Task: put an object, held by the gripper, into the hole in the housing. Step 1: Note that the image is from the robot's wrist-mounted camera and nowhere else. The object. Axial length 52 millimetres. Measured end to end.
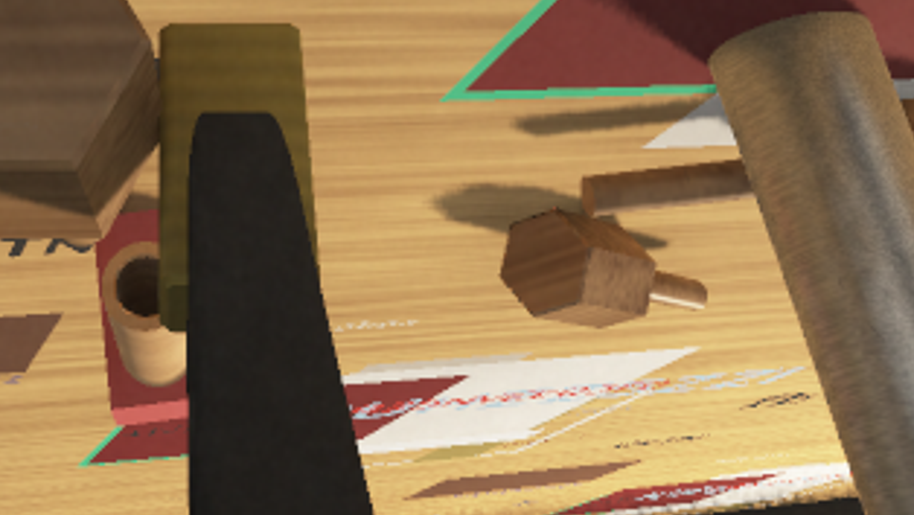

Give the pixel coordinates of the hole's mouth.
(145, 285)
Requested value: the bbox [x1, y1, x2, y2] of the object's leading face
[52, 184, 112, 245]
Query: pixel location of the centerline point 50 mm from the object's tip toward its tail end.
(8, 50)
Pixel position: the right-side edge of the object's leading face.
(112, 214)
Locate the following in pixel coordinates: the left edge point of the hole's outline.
(115, 286)
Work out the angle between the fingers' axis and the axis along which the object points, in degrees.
72 deg
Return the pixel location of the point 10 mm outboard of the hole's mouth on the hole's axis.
(140, 263)
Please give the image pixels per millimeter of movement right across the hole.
8.5
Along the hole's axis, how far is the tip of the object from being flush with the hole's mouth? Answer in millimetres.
Hard to tell from nearly end-on: probably 39 to 58 mm. A look from the side would settle it.
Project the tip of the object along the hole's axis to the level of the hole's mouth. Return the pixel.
(117, 332)
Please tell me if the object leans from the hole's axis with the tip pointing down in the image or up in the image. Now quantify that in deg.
up, 6 deg
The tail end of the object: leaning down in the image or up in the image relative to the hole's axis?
down
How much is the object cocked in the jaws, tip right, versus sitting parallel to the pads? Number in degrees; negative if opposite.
3
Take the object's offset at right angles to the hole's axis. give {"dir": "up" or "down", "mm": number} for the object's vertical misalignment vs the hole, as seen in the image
{"dir": "down", "mm": 5.3}
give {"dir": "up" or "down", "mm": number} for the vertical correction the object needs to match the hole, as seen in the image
{"dir": "up", "mm": 5.3}
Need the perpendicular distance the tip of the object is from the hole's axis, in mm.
6.2 mm
